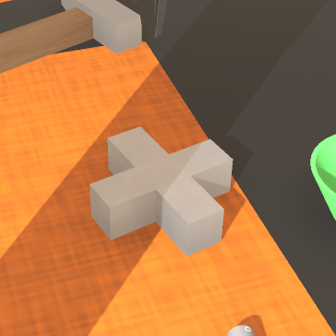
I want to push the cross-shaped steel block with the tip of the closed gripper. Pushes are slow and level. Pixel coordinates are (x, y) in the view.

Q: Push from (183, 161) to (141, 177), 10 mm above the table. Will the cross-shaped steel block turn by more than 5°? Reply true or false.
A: true
